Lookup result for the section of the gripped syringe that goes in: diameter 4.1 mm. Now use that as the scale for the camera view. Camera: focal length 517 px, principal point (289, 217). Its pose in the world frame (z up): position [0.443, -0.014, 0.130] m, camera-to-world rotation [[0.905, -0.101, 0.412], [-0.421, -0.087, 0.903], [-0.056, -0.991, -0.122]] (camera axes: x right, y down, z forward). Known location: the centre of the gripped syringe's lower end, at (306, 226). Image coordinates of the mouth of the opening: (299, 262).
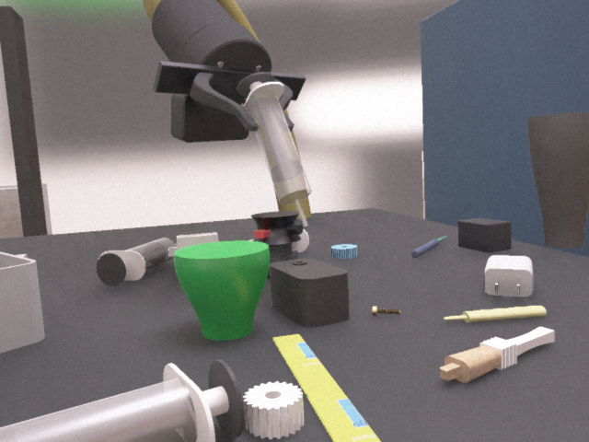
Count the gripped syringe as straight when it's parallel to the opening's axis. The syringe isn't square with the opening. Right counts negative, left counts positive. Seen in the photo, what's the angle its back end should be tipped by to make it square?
-16°
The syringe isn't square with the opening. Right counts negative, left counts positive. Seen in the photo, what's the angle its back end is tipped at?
16°
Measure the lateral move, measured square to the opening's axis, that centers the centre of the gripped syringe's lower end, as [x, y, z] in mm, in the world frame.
[-7.4, -2.3, 0.0]
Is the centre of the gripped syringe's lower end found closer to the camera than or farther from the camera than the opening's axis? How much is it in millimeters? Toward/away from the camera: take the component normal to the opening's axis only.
Can't tell exactly from this view: somewhere between 1 mm closer and 13 mm farther. A closer look or another angle would help.
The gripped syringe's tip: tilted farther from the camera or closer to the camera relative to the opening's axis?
Closer
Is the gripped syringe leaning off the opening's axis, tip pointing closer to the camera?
Yes
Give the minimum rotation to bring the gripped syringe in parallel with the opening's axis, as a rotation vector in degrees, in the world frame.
[27, 5, 0]
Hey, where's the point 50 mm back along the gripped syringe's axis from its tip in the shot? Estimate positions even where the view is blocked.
(282, 161)
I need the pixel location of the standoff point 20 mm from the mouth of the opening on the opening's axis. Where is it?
(298, 232)
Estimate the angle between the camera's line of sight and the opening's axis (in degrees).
78 degrees
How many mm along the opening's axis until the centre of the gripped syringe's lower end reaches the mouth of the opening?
23 mm
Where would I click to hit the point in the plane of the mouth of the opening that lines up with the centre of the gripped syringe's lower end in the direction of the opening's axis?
(307, 260)
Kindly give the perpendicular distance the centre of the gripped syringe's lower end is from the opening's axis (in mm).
8 mm
